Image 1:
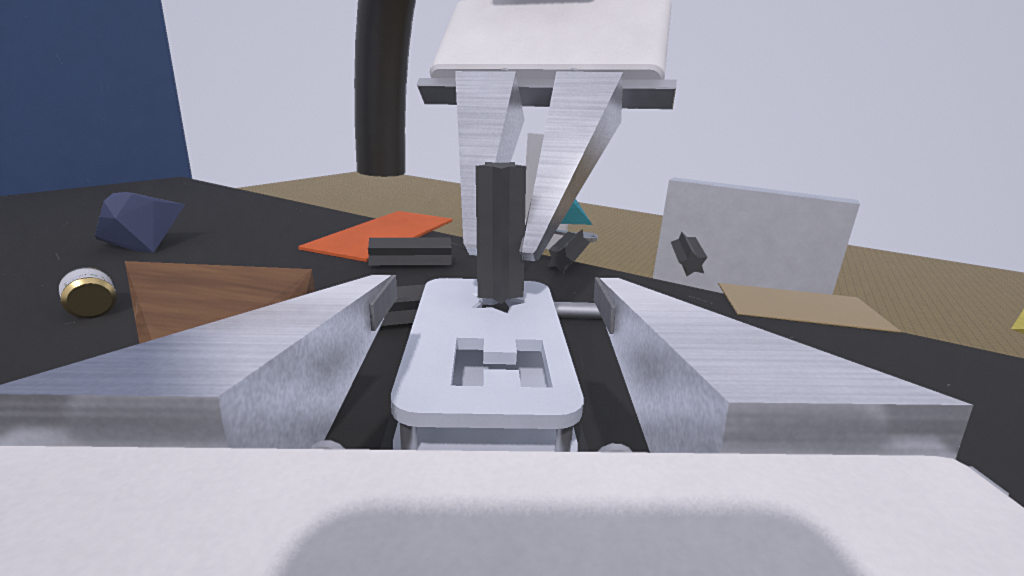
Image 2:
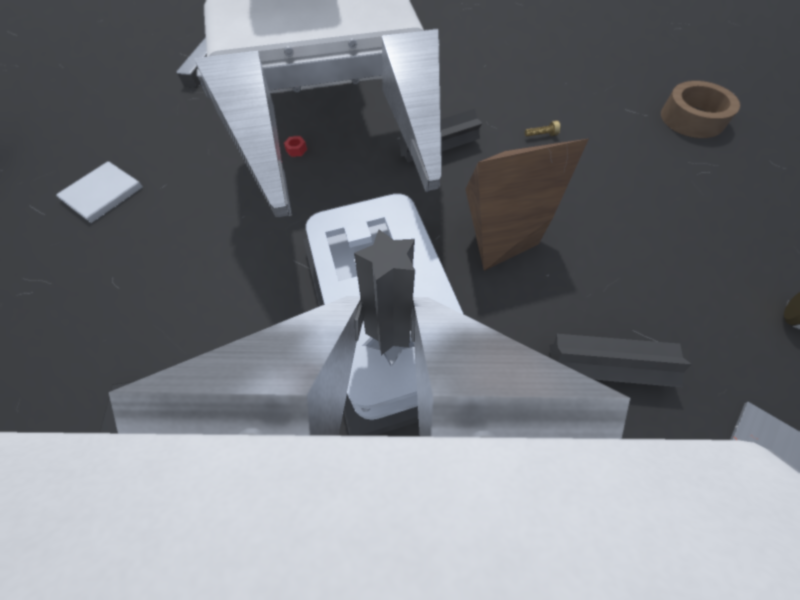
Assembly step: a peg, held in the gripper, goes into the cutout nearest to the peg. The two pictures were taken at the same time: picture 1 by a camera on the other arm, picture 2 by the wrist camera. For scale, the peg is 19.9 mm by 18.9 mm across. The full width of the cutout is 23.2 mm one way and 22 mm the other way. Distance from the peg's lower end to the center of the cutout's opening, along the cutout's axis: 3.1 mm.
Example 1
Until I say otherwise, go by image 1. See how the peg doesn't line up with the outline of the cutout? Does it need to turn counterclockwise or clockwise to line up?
counterclockwise
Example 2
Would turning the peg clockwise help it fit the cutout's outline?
No.
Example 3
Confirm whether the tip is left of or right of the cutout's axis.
Right
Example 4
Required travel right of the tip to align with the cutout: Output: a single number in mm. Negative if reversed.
-1
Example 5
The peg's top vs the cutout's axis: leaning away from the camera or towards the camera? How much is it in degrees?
0°
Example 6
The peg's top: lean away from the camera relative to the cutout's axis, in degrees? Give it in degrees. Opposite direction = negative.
0
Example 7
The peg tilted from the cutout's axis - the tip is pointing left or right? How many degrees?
Right, 2°
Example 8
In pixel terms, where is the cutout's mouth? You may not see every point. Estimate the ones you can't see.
[497, 300]
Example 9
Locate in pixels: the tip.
[500, 294]
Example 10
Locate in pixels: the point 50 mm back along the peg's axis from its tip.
[500, 179]
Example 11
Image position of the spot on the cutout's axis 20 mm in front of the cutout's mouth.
[499, 257]
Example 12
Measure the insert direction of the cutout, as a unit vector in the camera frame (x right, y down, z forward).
[-0.05, 0.93, 0.36]
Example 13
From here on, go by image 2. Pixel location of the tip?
[389, 334]
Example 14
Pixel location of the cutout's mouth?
[392, 336]
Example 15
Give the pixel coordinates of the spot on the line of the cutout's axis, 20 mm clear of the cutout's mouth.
[390, 315]
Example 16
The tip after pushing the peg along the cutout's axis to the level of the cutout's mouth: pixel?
[389, 337]
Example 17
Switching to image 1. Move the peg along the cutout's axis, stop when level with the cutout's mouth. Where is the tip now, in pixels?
[500, 301]
